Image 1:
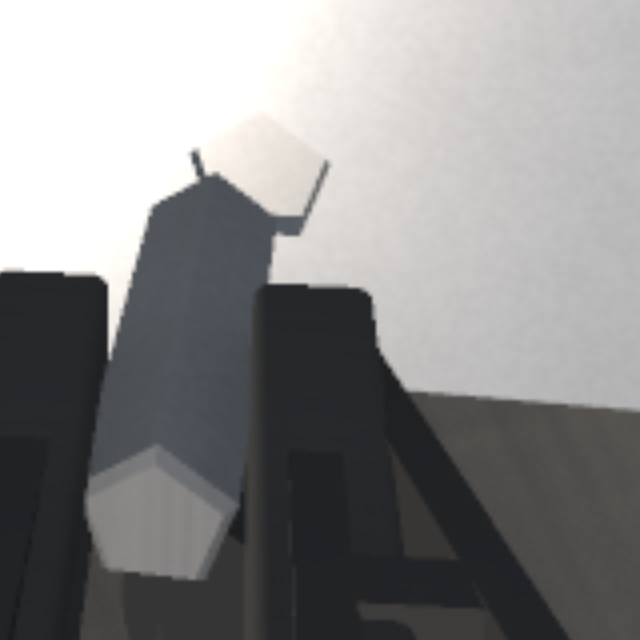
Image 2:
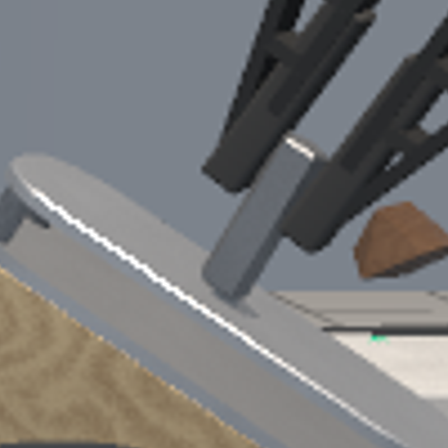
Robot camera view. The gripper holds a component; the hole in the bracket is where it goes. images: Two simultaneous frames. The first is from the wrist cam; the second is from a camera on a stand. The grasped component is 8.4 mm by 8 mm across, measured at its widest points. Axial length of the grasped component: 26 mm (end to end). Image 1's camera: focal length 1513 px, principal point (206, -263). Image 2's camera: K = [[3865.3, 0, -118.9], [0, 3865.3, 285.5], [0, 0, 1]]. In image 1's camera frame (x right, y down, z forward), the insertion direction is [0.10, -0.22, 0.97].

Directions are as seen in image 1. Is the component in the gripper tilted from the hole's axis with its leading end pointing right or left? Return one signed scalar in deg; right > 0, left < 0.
1
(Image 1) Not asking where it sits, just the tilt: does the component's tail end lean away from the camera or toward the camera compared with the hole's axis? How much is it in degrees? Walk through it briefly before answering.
Leading end at (214, 225)
20 mm back along its center line: (171, 435)
If it were straight, that would be at (181, 422)
The difference has a component of 14.6 px away from the camera
At about 15.87 px/mm, that's 14.6 / 15.87 = 0.9 mm
Its tail end leans asin(0.9 / 20) = 3° that way, so its leading end points toward the camera
Answer: Away, 3°
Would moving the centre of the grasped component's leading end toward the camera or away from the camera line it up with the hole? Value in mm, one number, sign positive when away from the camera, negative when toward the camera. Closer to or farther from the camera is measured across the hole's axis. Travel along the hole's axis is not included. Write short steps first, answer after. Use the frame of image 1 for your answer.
Image 1: leading end at (214, 225), hole at (259, 178)
Image 2: leading end at (220, 286), hole at (234, 302)
Let g be the gap along the axis, d the offset away from image 1's camera, and s the offset to the right in image 1
s ≈ -2.5 mm
In image 1 it looks 3.4 mm out along the axis: 0.49 g + 0.87 d + 0.02 s = 3.4
In image 2 it looks 0.9 mm out along the axis: 0.98 g - 0.21 d - 0.05 s = 0.9
Solving: g = 1.5 mm, d = 3.1 mm
Answer: -3.1
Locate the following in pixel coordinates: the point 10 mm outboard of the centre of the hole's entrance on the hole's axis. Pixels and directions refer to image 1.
(249, 262)
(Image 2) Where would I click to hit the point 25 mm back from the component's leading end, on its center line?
(301, 152)
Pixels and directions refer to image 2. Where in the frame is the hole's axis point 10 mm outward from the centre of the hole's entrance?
(268, 249)
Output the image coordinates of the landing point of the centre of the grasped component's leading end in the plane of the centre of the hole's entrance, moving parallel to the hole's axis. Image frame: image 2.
(215, 294)
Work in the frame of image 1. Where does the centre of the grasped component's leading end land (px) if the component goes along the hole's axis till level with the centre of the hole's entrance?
(216, 213)
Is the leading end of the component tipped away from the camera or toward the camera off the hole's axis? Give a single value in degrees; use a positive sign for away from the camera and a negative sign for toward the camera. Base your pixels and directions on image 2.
2
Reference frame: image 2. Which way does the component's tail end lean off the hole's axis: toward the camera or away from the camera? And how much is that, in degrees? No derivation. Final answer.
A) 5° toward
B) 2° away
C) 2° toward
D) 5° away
C
